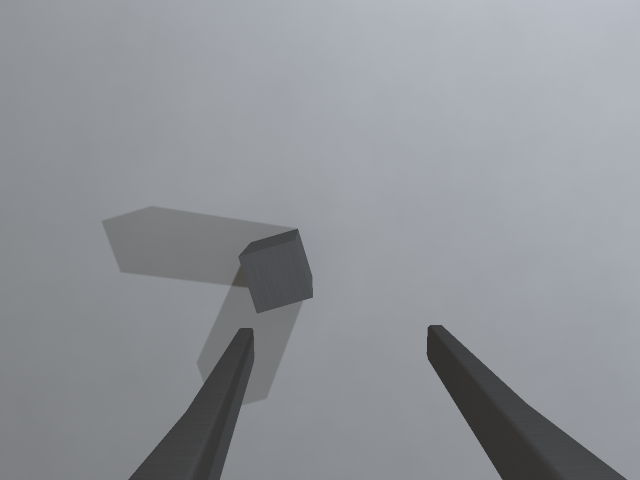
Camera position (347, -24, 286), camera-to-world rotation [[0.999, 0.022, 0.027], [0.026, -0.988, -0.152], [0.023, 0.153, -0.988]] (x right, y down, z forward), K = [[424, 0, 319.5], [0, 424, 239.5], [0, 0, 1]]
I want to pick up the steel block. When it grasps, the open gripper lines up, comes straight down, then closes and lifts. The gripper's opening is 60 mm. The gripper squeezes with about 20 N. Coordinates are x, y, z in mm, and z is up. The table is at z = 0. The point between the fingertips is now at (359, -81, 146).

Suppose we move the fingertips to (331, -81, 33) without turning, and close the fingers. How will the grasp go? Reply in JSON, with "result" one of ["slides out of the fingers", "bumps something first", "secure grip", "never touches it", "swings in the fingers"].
{"result": "secure grip"}

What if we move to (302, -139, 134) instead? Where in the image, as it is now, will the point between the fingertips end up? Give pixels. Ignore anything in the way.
(188, 467)

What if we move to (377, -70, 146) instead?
(393, 311)

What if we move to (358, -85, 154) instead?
(336, 363)

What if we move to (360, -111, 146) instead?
(340, 423)
